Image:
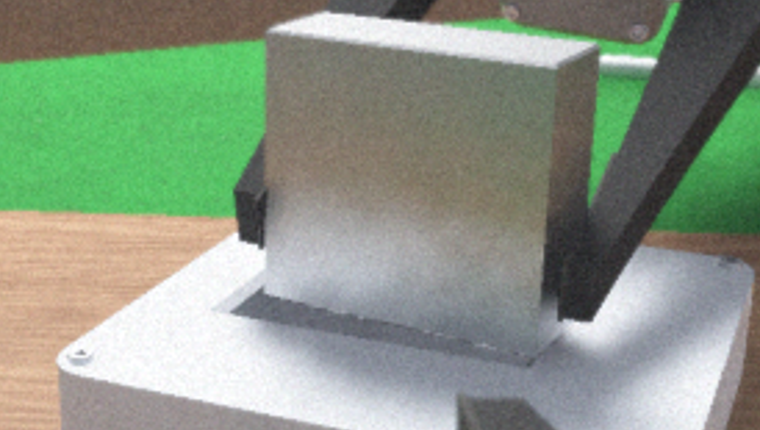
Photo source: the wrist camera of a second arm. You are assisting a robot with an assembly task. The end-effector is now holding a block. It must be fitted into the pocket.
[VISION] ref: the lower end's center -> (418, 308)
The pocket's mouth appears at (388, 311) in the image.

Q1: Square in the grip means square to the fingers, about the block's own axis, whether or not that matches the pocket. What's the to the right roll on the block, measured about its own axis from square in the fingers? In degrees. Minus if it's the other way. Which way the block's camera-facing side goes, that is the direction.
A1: -7

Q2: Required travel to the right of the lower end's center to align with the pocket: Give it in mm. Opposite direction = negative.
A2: -5.9

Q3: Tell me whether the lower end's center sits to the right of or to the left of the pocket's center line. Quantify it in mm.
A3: right, 5.9 mm

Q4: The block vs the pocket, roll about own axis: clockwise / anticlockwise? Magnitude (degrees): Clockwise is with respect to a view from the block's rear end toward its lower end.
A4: clockwise, 7°

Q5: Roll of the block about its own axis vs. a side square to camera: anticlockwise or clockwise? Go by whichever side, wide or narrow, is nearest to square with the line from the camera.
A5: clockwise

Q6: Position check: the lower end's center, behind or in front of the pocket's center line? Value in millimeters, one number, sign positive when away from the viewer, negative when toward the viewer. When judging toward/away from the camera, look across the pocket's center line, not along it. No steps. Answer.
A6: -4.2

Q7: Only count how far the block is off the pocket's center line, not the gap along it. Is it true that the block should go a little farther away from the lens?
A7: Yes

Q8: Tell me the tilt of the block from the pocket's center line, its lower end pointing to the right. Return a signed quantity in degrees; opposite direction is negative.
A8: 0
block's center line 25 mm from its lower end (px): (423, 187)
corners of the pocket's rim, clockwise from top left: (221, 309), (275, 267), (556, 313), (522, 362)
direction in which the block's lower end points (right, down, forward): [-0.01, 0.94, 0.34]
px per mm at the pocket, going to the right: 5.0
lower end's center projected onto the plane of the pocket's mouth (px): (417, 320)
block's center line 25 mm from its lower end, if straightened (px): (423, 187)
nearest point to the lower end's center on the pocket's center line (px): (389, 299)
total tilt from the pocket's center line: 0°
